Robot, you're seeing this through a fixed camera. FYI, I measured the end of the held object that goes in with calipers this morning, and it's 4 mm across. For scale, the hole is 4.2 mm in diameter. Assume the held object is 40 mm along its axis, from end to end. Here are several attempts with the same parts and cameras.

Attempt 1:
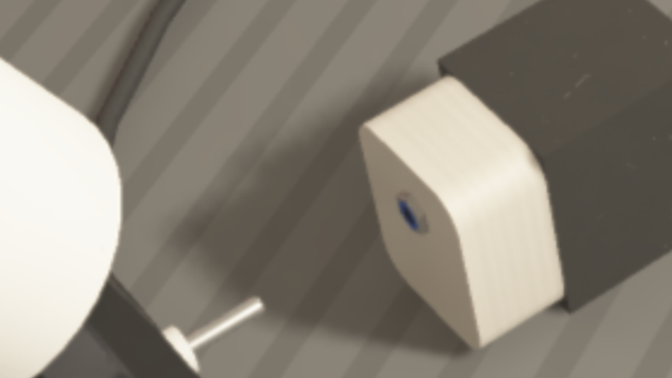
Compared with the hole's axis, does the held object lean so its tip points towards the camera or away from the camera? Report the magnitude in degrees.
0.0°
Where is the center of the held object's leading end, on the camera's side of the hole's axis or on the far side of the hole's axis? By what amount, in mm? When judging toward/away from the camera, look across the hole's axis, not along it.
0.0 mm
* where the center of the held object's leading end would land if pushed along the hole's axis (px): (408, 215)

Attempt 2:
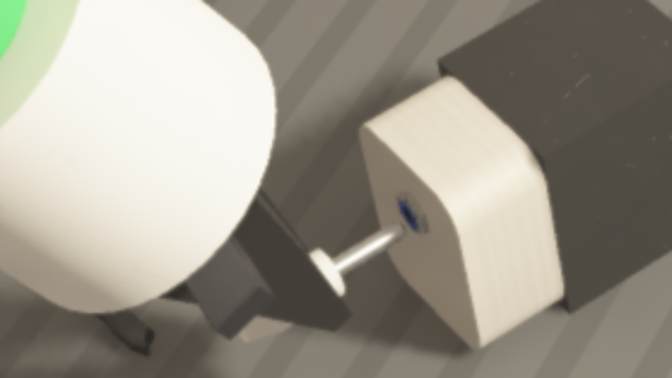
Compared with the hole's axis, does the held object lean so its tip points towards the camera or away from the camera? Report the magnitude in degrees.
0.5° towards
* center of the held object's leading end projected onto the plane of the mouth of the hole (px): (412, 222)

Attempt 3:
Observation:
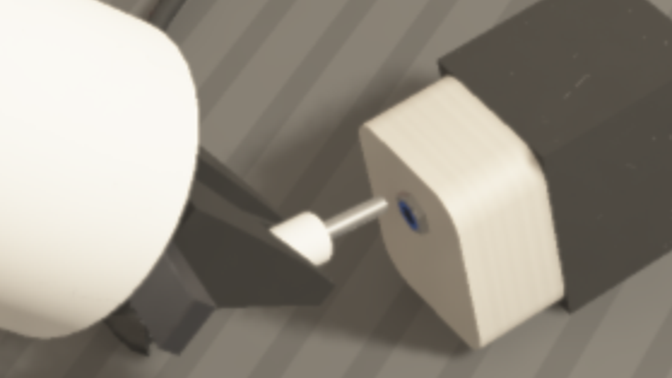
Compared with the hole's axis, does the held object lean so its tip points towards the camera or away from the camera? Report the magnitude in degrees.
15.5° away
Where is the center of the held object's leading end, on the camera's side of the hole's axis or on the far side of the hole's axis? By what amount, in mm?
5.0 mm to the camera's side
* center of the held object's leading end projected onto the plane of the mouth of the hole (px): (402, 192)

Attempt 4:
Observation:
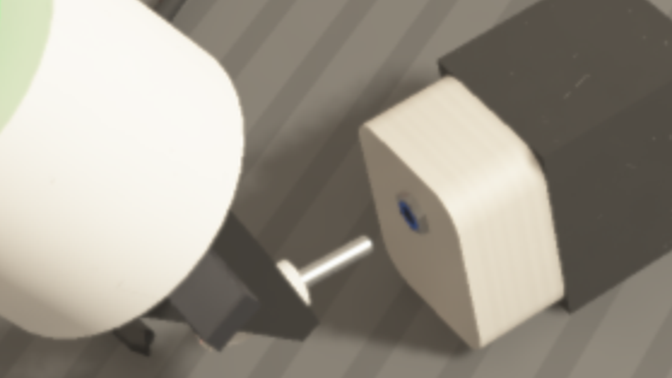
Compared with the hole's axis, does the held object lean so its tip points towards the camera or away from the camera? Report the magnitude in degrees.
2.8° away
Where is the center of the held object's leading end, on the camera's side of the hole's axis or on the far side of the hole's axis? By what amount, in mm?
1.0 mm to the far side
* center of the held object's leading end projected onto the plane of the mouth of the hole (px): (408, 219)

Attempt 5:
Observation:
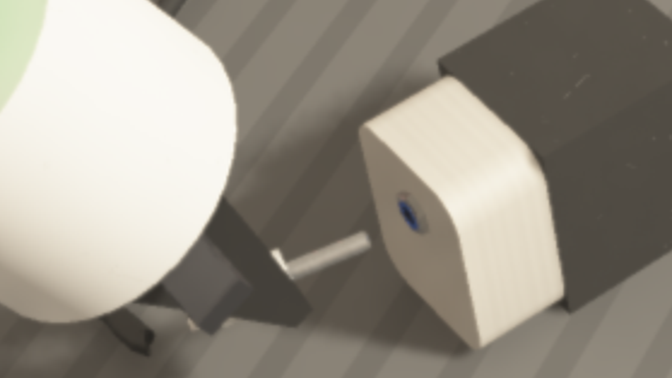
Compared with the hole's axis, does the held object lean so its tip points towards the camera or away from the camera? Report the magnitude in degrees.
13.1° towards
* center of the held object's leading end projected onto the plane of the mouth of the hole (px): (408, 215)

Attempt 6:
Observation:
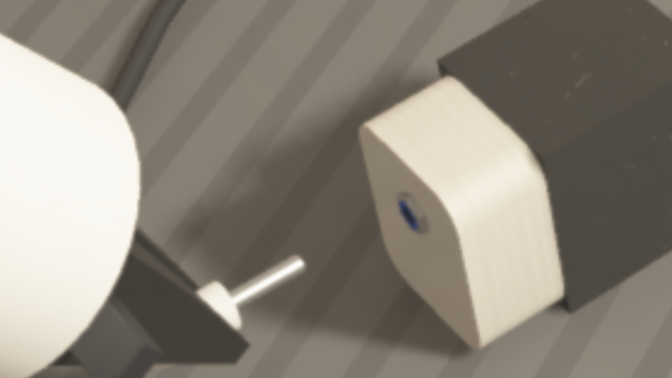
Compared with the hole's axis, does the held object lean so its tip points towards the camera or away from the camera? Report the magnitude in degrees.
2.6° away
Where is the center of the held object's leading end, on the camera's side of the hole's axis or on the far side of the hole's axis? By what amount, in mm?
1.3 mm to the camera's side
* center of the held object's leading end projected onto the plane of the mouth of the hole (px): (402, 202)

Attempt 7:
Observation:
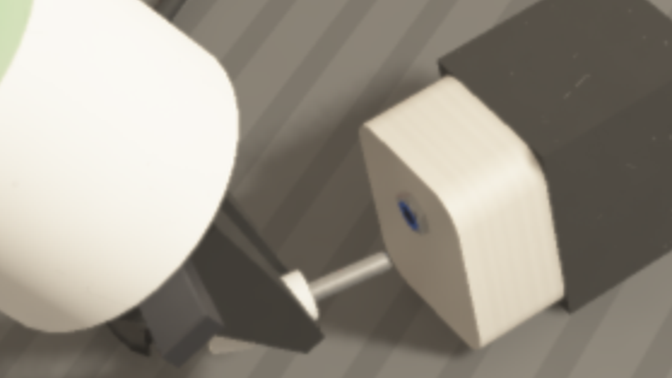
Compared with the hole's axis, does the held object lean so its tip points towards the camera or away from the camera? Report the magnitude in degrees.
7.7° towards
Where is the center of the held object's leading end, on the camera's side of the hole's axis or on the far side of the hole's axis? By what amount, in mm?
2.3 mm to the camera's side
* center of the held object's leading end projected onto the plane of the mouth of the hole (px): (425, 237)

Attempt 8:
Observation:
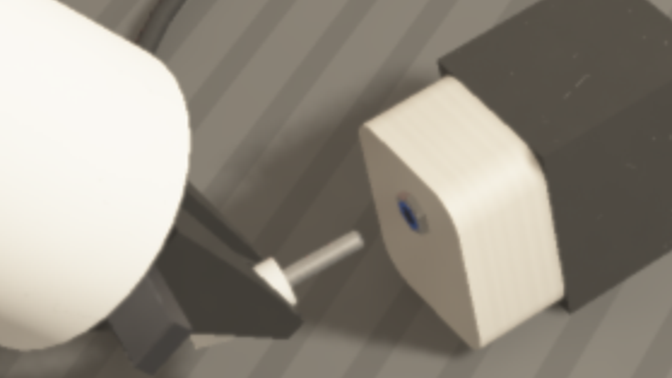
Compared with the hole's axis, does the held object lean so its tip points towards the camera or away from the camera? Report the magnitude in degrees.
9.7° towards
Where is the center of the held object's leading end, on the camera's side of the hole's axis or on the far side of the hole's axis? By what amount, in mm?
1.3 mm to the far side
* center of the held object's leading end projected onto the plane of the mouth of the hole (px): (404, 211)
